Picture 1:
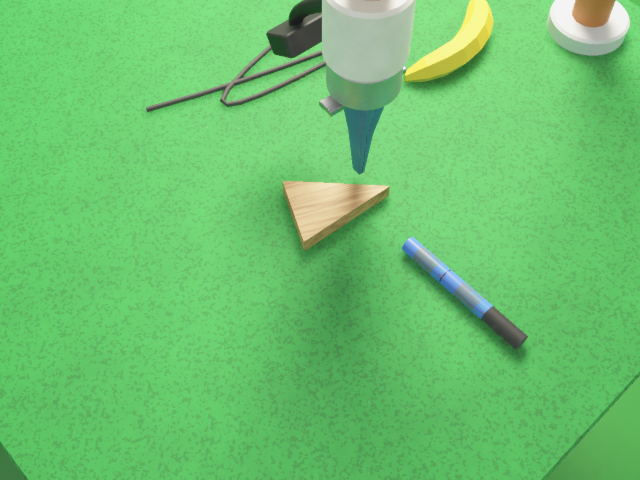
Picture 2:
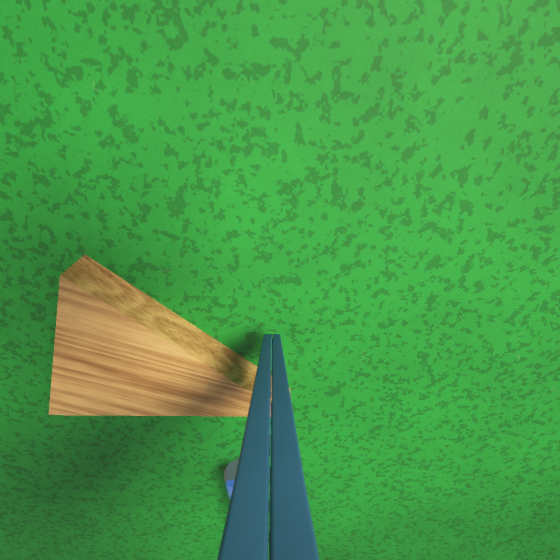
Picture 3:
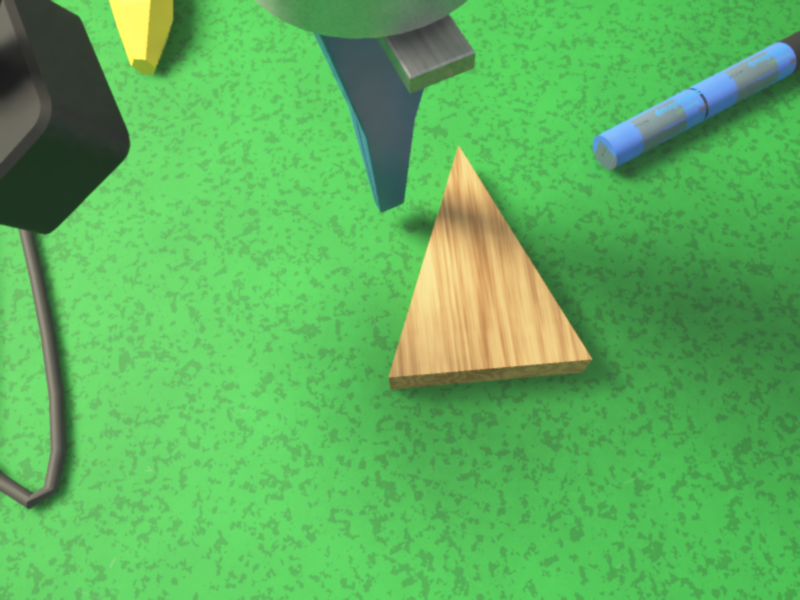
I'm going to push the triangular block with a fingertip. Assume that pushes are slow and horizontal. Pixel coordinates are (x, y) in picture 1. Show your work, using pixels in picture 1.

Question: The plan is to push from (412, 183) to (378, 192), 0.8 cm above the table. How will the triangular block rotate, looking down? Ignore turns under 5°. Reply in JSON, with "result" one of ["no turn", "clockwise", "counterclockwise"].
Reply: Center of mass: (325, 207)
The line of the push goes through the center of mass.
That leaves almost no lever to turn it.
Answer: {"result": "no turn"}
